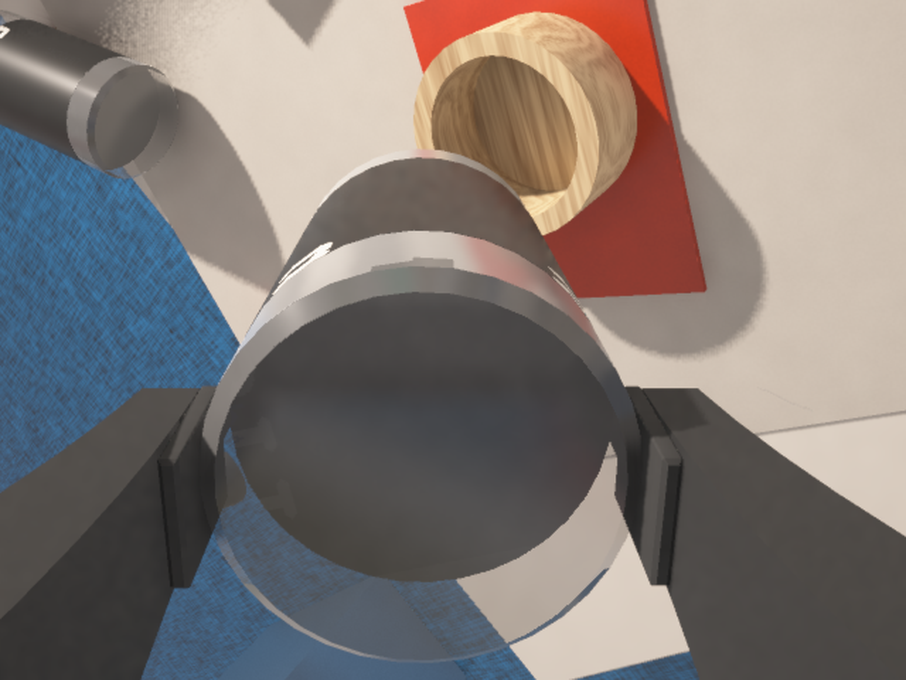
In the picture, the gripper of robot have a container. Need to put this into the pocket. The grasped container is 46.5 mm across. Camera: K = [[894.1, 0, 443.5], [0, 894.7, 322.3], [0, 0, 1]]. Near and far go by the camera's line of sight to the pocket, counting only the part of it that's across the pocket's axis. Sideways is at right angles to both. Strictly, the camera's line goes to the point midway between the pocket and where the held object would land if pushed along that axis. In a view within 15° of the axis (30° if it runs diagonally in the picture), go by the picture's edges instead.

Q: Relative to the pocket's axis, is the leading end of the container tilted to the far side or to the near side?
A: Far side
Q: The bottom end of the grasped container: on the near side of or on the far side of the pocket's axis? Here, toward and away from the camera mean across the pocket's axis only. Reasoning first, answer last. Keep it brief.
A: Leading end at (422, 267), pocket at (500, 140)
Gap along the axis ≈ 91.1 mm
Pushed straight in, it lands at (608, 132)
Its miss has a component of 95.6 px to the near side
Scale that way ≈ 3.12 px/mm
Offset = 95.6 / 3.12 = 30.6 mm
Answer: Near side
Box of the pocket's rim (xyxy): [431, 55, 576, 218]
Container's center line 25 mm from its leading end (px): (422, 306)
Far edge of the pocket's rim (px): (447, 177)
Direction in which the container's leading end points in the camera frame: [-0.02, -0.32, 0.95]
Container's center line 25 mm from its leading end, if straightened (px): (344, 324)
